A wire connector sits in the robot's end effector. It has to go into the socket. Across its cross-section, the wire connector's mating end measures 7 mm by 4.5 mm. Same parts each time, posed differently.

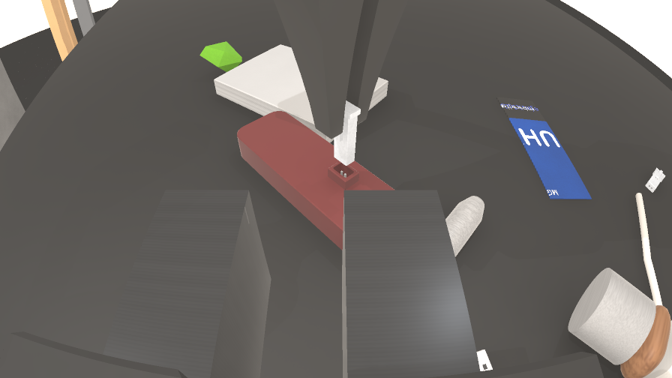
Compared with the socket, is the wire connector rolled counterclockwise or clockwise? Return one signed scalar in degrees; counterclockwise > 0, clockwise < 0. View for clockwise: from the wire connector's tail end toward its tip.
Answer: 0.0
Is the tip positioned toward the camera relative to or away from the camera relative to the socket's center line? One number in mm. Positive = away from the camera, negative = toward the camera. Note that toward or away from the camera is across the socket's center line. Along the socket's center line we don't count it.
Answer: 0
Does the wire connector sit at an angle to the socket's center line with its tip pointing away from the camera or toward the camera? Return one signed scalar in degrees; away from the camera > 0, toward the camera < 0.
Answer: 0.0
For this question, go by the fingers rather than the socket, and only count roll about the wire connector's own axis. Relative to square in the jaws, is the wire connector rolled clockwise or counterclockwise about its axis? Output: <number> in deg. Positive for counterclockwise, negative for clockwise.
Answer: 0.0
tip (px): (344, 159)
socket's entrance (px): (343, 170)
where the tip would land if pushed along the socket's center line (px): (343, 170)
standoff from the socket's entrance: 6 mm

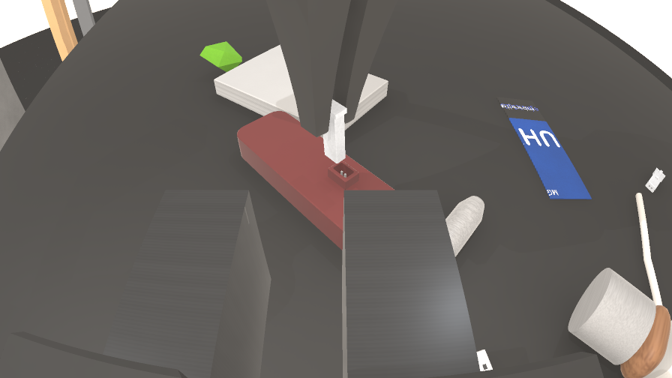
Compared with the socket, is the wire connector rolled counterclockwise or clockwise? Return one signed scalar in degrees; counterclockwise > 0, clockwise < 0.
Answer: 0.0
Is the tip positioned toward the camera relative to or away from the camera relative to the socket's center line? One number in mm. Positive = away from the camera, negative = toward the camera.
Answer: -1
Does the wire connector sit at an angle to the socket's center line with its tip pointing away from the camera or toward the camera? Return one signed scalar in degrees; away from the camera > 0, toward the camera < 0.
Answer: +4.4
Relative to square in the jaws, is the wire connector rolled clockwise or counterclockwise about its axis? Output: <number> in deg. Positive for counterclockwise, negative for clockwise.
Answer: +0.1
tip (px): (335, 156)
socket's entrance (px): (343, 170)
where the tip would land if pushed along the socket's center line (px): (334, 170)
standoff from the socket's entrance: 8 mm

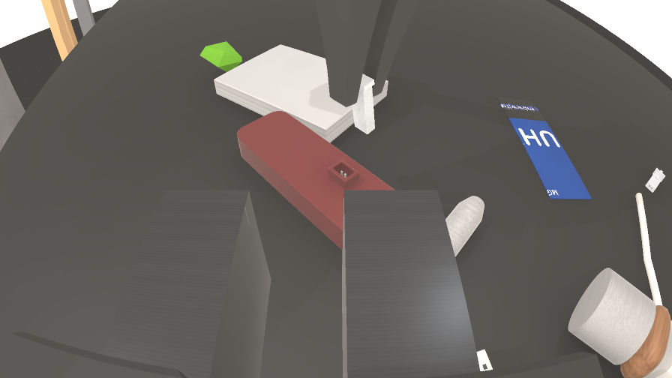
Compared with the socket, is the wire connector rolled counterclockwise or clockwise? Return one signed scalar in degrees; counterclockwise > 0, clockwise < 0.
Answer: 0.0
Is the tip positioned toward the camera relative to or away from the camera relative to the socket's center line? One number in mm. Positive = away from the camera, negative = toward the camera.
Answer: +10
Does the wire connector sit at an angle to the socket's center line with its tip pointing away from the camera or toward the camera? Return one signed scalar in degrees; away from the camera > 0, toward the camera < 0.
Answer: +8.7
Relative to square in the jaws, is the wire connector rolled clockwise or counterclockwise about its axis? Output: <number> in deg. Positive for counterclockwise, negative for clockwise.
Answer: 0.0
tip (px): (364, 127)
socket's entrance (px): (343, 170)
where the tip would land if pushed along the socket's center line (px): (362, 153)
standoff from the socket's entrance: 14 mm

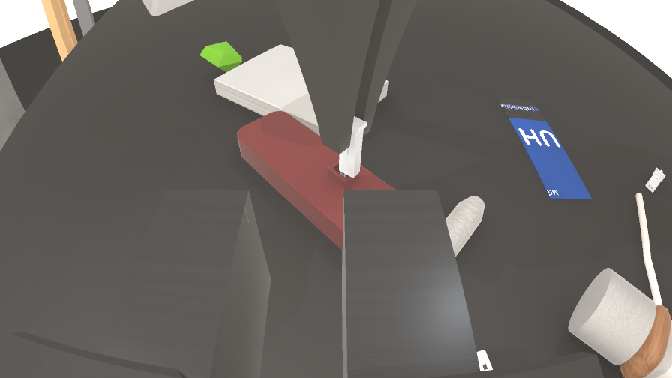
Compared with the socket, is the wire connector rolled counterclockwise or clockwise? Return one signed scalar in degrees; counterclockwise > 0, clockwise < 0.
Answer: +9.1
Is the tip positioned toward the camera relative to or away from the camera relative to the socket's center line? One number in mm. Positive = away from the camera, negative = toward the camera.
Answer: -2
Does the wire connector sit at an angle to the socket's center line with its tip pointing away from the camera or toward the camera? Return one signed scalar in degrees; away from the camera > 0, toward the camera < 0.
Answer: 0.0
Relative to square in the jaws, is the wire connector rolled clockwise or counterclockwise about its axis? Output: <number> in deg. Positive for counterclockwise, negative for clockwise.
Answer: +2.4
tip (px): (349, 171)
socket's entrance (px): (343, 170)
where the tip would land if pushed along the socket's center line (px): (349, 174)
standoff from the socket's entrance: 2 mm

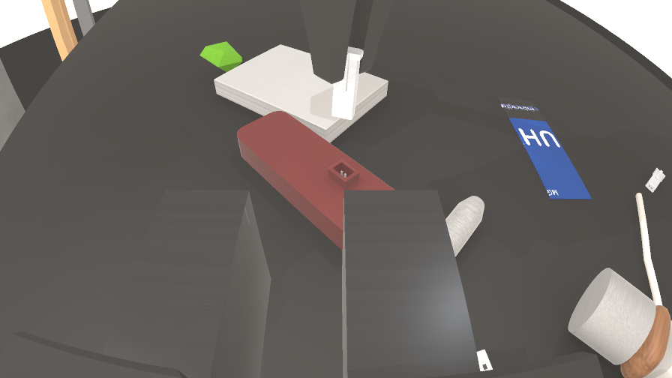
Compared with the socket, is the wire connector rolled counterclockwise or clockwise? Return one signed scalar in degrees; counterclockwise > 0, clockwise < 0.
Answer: +30.0
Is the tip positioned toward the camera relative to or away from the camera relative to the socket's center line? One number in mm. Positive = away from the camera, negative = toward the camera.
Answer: -1
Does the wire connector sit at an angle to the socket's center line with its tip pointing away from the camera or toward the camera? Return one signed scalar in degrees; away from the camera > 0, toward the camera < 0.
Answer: -3.0
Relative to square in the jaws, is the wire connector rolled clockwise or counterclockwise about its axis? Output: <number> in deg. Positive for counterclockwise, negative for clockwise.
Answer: +30.0
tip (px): (343, 115)
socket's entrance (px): (343, 170)
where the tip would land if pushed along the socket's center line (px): (341, 171)
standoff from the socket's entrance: 26 mm

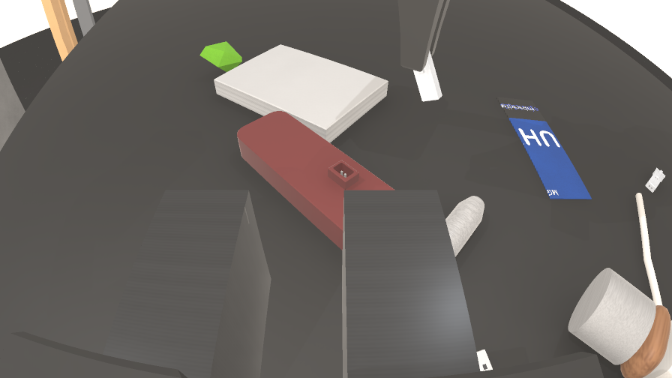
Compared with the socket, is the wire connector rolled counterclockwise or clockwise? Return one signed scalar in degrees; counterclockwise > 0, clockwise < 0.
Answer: +14.3
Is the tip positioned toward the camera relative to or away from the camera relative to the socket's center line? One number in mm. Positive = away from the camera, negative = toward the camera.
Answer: +18
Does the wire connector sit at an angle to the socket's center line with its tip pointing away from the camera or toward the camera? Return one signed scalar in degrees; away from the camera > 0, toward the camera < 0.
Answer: -18.0
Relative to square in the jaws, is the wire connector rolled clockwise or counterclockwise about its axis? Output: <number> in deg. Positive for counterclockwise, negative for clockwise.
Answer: -3.5
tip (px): (432, 98)
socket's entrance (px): (343, 170)
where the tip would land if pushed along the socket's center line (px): (420, 152)
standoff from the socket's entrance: 27 mm

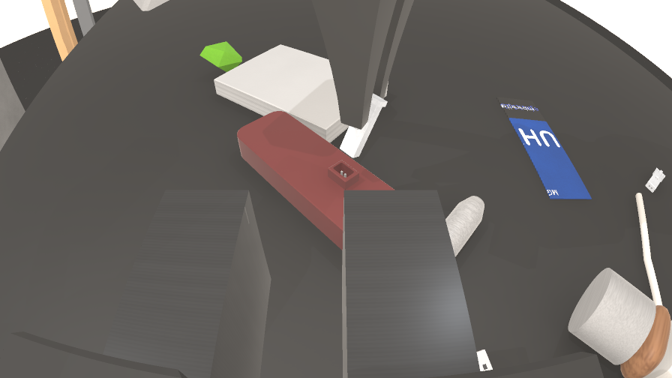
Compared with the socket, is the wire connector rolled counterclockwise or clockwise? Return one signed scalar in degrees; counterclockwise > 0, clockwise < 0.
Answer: +4.7
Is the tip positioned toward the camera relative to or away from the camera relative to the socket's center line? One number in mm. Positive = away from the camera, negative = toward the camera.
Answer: +1
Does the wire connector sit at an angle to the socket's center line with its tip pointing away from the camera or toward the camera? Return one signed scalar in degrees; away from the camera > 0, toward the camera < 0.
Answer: -16.6
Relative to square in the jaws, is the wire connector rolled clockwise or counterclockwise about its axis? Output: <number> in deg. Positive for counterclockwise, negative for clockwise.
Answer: -17.3
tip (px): (349, 152)
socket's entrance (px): (343, 170)
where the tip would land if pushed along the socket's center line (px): (348, 167)
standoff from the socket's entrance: 8 mm
